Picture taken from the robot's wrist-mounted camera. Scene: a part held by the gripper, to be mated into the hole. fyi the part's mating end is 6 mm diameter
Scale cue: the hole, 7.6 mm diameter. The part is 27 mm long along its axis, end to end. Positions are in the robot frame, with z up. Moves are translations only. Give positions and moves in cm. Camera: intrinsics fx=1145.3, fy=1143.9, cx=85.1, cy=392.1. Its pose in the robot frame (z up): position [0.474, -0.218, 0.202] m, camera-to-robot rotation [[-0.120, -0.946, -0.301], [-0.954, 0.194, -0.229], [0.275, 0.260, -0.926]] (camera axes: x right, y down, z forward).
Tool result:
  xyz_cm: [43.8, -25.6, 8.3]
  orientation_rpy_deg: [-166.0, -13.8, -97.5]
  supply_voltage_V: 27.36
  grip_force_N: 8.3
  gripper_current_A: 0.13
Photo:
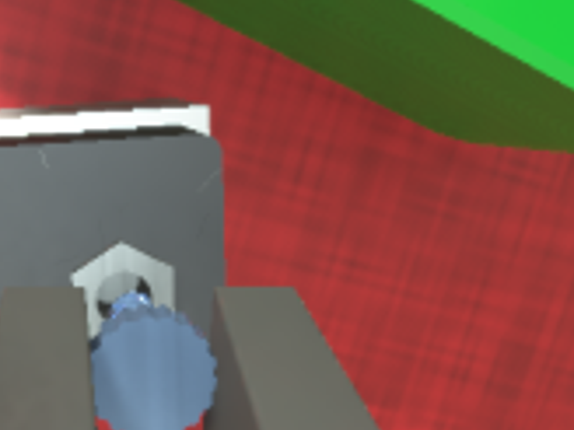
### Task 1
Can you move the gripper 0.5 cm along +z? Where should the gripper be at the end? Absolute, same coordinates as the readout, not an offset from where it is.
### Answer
[43.8, -25.6, 8.8]
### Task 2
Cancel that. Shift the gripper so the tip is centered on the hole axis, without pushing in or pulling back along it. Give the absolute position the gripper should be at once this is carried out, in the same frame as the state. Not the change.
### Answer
[43.9, -25.5, 8.3]
